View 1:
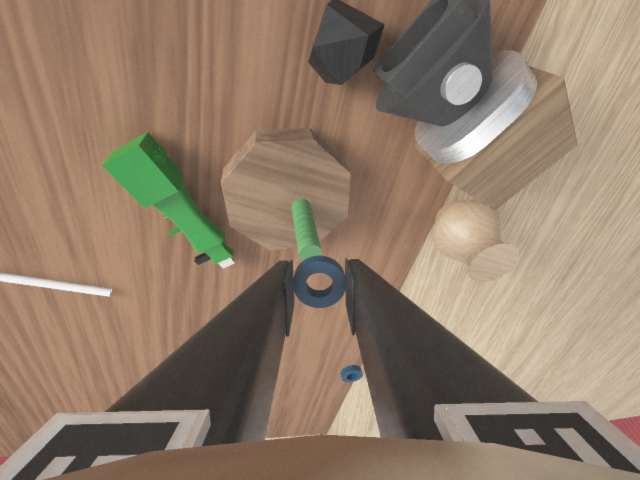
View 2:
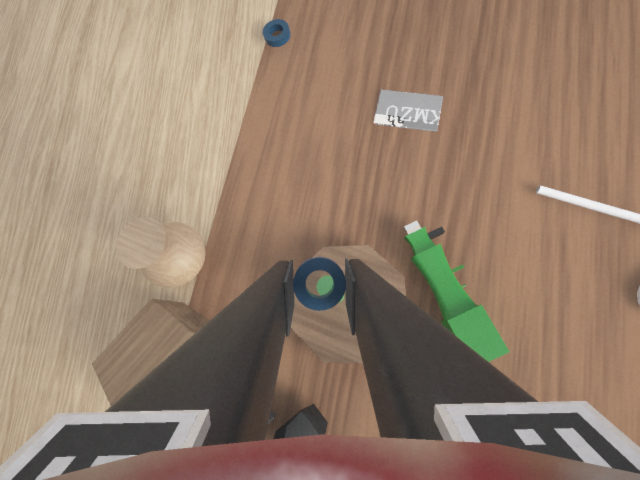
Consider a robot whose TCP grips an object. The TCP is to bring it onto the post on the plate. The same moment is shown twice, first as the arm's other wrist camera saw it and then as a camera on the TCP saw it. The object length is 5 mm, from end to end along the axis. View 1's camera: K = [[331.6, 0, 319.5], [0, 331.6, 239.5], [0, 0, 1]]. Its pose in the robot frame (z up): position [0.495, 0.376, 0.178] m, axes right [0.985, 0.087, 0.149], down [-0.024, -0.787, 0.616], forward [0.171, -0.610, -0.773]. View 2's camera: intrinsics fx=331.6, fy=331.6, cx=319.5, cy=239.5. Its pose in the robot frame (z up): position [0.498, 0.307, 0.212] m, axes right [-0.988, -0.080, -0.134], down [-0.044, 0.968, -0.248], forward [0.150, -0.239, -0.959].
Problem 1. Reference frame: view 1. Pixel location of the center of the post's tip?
[310, 253]
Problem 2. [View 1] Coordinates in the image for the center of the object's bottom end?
[319, 278]
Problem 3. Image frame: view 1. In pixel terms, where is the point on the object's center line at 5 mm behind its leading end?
[319, 285]
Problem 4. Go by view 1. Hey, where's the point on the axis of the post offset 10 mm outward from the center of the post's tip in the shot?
[314, 271]
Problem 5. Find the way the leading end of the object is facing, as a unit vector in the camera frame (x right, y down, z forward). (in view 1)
[0.01, -0.37, 0.93]
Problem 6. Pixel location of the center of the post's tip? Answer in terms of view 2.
[327, 286]
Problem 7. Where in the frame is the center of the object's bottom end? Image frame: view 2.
[319, 281]
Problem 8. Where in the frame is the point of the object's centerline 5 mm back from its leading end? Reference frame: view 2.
[319, 284]
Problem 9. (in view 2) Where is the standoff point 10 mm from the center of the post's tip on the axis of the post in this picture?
[324, 283]
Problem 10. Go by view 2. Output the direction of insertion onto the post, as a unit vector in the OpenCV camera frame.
[0.13, 0.25, 0.96]
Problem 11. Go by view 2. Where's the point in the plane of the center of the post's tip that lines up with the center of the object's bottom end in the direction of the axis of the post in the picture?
[323, 286]
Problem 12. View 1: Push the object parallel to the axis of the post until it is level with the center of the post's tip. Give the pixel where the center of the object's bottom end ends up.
[314, 253]
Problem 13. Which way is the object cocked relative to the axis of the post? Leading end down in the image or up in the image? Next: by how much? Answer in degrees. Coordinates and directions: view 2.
up, 16.7 deg
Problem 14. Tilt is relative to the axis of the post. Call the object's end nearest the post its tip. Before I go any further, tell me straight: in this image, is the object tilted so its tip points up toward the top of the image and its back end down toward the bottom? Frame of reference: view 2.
Yes
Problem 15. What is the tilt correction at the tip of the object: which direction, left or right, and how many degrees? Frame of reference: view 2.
Right, 8.7°
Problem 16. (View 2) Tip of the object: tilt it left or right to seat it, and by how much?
Right by 8.7°
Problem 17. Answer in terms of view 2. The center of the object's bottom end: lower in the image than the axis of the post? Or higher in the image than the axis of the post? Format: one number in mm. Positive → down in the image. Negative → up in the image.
0
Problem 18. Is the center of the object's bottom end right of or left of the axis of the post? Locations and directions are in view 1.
right
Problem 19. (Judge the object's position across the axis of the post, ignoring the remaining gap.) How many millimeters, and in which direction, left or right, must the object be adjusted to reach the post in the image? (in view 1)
1 mm, left
